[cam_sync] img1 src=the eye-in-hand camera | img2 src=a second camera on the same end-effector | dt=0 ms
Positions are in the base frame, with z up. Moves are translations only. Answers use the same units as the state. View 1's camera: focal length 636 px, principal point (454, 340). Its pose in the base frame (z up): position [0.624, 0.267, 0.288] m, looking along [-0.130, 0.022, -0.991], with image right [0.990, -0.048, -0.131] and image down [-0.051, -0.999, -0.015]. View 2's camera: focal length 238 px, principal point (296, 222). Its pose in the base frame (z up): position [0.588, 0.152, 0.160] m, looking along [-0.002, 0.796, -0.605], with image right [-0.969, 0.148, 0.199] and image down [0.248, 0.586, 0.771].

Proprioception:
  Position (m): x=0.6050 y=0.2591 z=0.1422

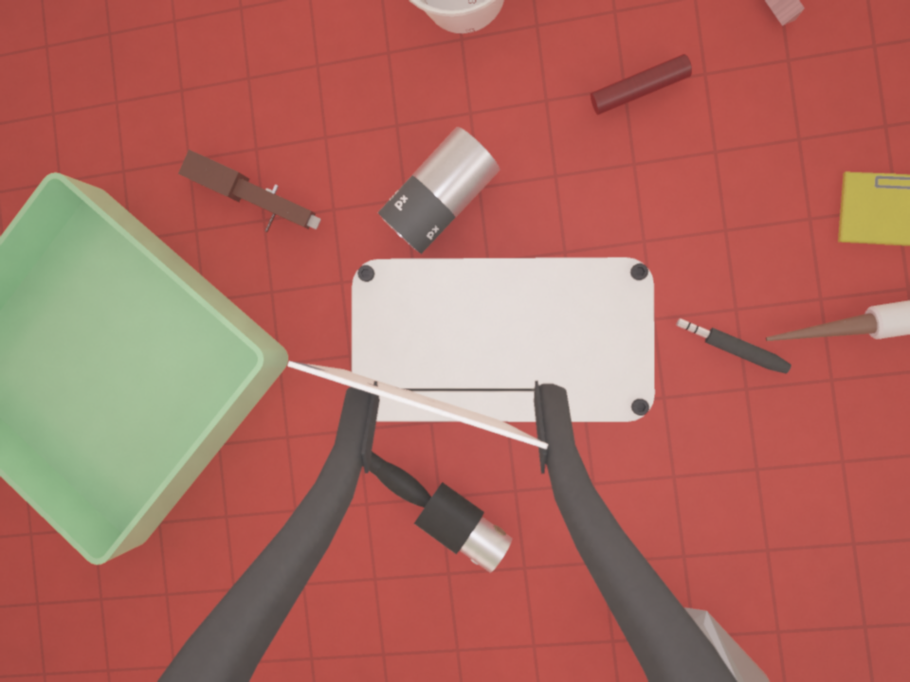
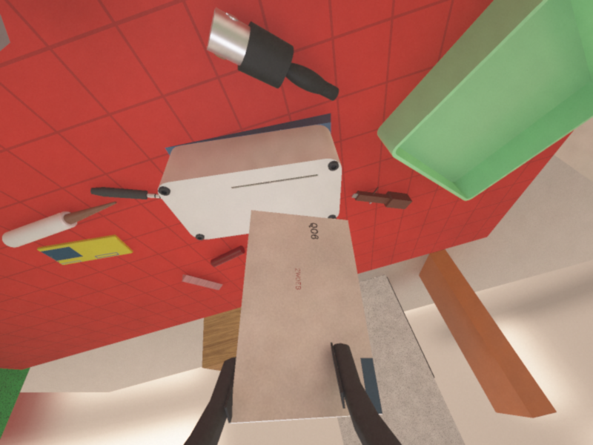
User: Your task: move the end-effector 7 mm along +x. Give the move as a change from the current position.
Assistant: x=0.0070 y=0.0000 z=0.0000

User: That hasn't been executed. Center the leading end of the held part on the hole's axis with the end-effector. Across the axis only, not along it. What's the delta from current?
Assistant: x=0.0133 y=-0.0006 z=-0.0013
